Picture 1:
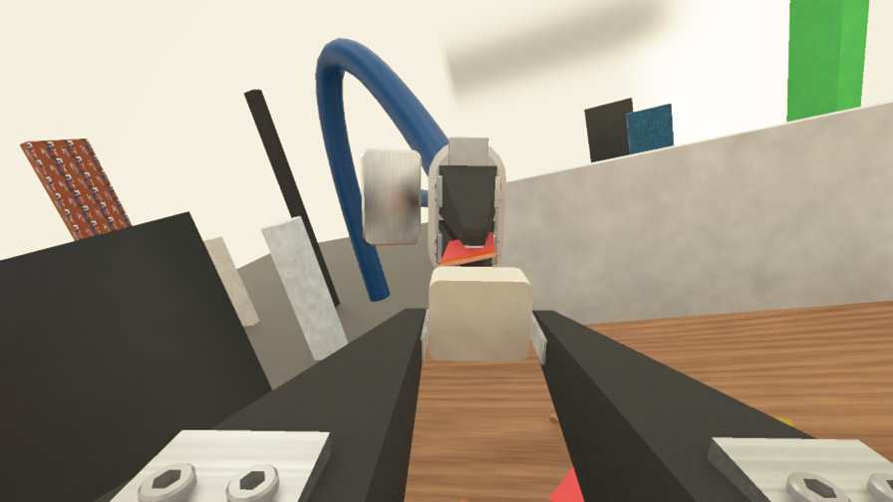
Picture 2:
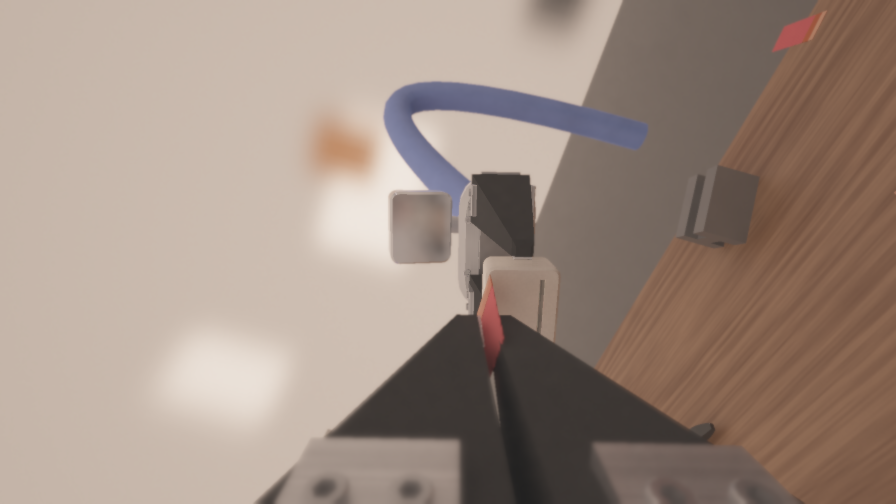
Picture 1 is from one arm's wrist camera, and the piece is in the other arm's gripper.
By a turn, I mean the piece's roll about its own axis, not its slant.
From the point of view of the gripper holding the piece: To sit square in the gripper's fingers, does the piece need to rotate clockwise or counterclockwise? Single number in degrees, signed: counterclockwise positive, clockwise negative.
14
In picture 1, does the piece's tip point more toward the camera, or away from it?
toward
